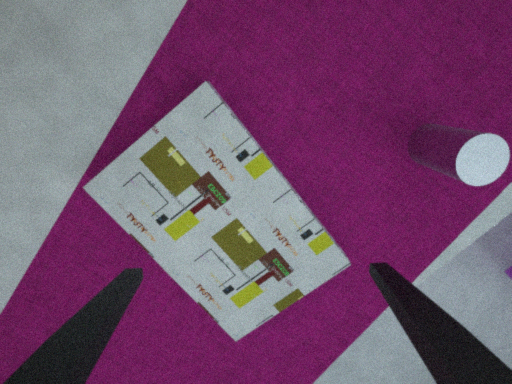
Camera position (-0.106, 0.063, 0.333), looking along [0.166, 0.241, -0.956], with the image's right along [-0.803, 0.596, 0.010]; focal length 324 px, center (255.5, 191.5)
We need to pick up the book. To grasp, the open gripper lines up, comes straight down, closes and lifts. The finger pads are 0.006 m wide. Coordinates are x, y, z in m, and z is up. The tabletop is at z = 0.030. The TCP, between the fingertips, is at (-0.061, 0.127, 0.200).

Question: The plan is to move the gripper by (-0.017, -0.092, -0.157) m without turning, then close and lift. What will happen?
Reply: It slips out as the fingers close.
